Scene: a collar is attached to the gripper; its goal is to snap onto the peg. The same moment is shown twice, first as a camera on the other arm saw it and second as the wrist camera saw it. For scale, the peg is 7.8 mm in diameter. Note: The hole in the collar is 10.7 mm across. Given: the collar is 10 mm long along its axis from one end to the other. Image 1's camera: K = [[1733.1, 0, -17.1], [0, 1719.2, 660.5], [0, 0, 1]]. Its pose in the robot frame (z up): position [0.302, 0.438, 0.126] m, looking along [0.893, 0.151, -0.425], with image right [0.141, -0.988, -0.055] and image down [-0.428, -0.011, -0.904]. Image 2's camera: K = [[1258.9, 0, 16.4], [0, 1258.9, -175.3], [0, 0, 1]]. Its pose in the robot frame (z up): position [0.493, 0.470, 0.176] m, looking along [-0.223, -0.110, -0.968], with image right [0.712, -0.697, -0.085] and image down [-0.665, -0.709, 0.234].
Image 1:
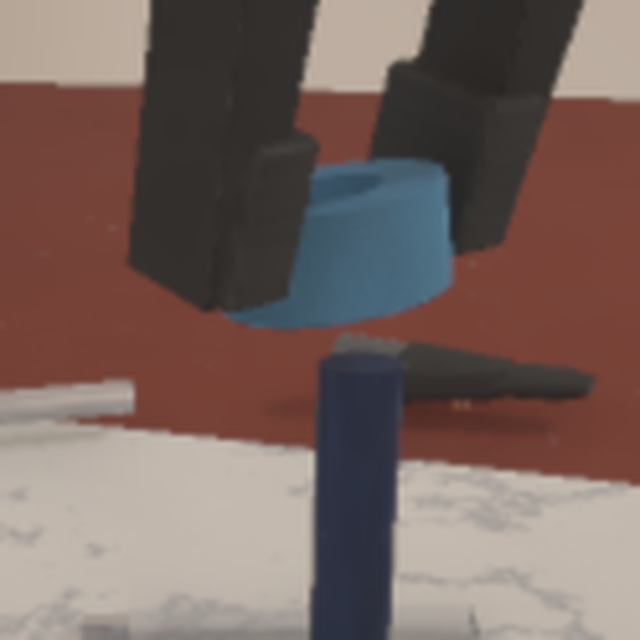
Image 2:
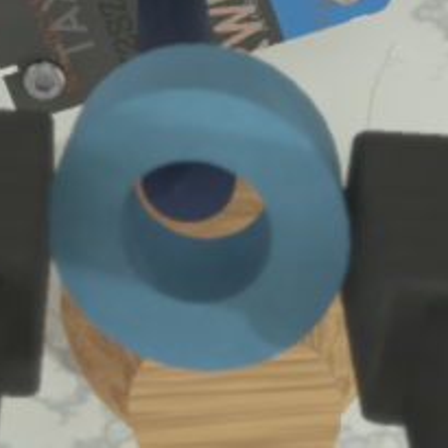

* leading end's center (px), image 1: [335, 294]
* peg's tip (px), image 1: [360, 362]
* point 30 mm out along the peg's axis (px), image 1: [373, 18]
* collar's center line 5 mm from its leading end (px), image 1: [330, 241]
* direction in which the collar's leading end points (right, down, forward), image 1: [0.19, 0.89, 0.42]
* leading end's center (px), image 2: [201, 173]
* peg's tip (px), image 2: [188, 180]
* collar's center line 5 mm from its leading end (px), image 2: [198, 201]
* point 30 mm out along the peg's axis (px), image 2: [211, 436]
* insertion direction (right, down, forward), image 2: [0.09, -0.23, 0.97]
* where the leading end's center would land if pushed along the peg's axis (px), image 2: [197, 138]
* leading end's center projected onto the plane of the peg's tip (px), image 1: [333, 353]
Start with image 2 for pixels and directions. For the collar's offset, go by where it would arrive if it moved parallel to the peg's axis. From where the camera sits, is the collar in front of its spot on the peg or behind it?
in front
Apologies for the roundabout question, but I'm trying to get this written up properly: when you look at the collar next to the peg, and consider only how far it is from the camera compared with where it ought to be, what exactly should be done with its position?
Move it farther from the camera
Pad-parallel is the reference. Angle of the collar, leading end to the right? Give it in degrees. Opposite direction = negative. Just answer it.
6
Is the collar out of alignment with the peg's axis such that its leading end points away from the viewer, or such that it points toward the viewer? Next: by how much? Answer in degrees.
5° away
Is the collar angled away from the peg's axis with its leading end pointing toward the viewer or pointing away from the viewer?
away
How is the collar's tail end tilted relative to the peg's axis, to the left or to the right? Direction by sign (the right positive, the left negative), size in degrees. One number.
-6
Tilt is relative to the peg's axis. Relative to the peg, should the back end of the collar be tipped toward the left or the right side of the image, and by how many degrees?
Toward the right side, 6 degrees
